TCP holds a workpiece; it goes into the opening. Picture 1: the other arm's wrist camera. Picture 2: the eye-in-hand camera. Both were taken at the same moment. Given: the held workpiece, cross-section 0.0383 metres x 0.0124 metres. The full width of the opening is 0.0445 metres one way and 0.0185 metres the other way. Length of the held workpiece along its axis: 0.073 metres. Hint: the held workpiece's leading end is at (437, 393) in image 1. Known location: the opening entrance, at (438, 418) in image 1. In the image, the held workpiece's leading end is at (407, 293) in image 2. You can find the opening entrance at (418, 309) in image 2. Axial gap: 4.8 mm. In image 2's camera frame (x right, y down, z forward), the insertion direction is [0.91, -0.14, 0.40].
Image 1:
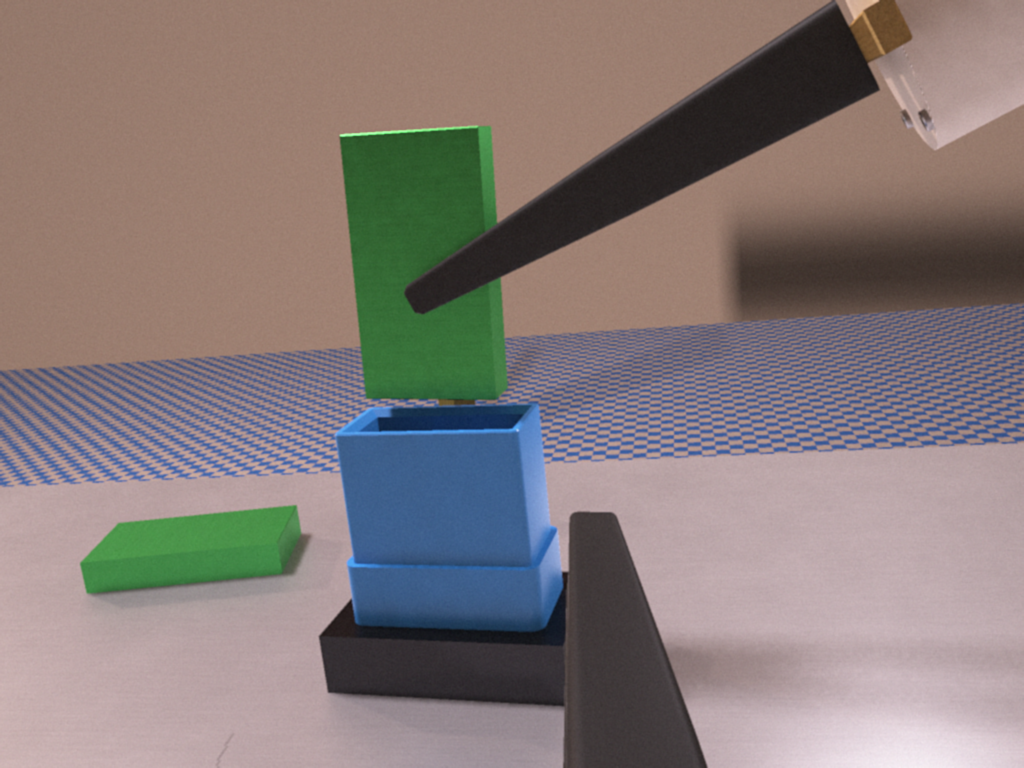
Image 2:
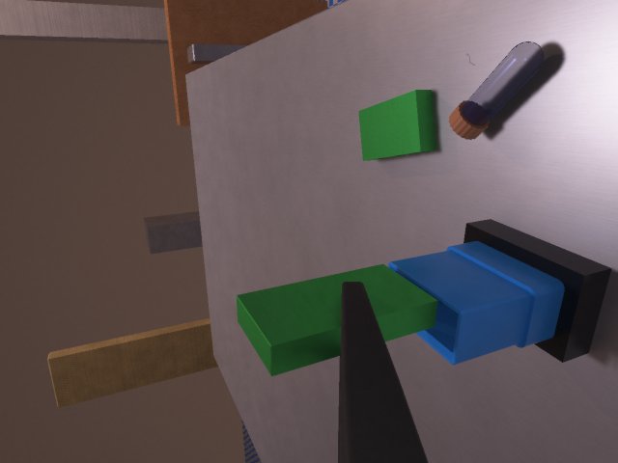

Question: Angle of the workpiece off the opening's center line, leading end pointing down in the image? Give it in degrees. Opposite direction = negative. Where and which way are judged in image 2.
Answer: -1
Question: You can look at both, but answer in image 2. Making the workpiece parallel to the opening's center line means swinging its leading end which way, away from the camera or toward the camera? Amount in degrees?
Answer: 2 deg toward
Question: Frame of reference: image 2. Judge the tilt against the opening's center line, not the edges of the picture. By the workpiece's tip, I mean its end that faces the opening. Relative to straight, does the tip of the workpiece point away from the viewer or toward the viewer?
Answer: away
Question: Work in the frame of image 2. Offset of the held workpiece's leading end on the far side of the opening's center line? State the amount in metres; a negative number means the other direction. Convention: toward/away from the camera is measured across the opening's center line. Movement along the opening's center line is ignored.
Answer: -0.0027
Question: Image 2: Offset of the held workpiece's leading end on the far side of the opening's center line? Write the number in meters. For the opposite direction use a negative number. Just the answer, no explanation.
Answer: -0.0027
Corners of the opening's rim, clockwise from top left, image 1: (350, 430), (376, 410), (523, 406), (507, 427)
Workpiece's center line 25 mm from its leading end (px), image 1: (430, 306)
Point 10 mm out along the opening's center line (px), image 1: (433, 383)
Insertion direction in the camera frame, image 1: [0.10, 0.96, 0.24]
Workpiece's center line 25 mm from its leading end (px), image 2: (360, 305)
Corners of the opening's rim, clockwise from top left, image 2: (391, 270), (454, 315), (449, 354), (389, 304)
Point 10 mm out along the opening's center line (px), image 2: (399, 314)
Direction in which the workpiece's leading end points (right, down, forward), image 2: [0.89, -0.14, 0.43]
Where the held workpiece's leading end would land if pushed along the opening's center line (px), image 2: (416, 290)
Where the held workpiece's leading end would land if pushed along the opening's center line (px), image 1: (439, 410)
